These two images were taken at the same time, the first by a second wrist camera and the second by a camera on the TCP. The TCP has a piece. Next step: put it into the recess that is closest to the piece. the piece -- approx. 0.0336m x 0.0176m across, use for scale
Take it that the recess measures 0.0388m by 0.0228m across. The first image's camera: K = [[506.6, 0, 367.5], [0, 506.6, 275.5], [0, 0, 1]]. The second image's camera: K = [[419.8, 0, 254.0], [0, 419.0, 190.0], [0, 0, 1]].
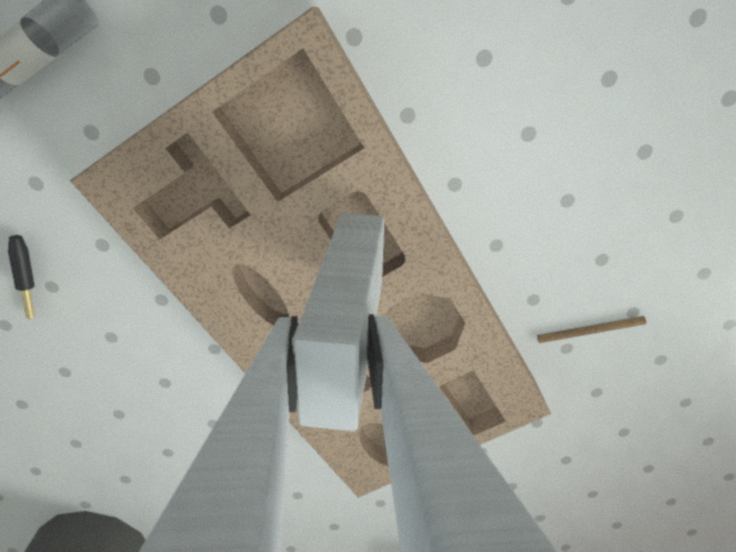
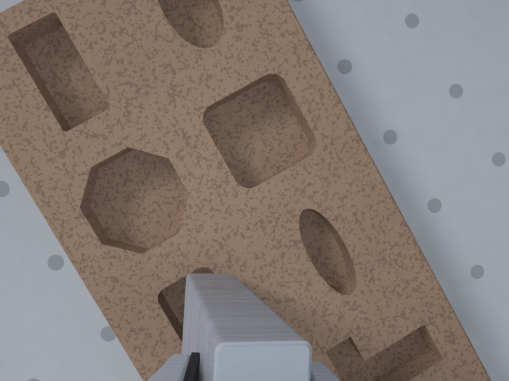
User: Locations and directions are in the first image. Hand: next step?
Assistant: Tilt the piece's rear end 7.0 degrees right and 4.1 degrees closer to the camera, pivoting on its tip. Turn it 33.0 degrees counterclockwise, as seen from its rear end. Move the piece 2.9 mm closer to the camera. Then slide it straight in.
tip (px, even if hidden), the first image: [361, 251]
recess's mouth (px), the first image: [362, 239]
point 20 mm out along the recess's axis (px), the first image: [362, 260]
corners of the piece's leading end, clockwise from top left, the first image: [342, 213], [382, 216], [380, 285], [342, 282]
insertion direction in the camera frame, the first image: [-0.01, -0.46, 0.89]
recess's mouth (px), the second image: [207, 323]
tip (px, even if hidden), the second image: [208, 320]
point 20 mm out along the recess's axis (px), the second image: [206, 344]
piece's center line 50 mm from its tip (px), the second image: [231, 374]
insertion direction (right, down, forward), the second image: [-0.10, -0.03, 0.99]
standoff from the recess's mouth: 5.4 mm
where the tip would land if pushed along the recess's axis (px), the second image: [208, 315]
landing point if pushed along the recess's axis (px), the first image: [361, 245]
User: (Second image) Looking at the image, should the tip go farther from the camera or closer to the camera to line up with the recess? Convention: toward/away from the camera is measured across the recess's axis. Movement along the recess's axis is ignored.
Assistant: farther
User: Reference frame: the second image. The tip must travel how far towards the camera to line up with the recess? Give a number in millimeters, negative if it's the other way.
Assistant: -2.9
